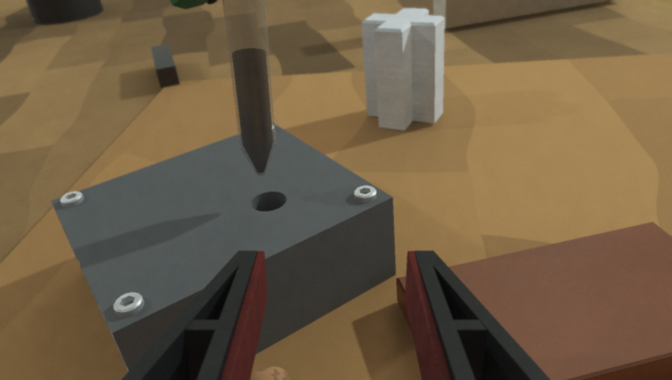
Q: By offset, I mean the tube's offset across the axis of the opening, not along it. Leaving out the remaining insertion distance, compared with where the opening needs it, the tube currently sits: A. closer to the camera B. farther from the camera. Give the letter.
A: B
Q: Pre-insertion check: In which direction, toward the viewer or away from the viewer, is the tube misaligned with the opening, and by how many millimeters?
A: Away from the viewer, 1.1 mm
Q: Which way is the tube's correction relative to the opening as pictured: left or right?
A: Right
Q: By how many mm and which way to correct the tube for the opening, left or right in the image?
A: 0.7 mm right
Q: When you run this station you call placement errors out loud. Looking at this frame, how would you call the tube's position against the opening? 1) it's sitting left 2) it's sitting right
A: 1
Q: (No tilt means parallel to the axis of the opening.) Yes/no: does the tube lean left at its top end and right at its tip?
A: no
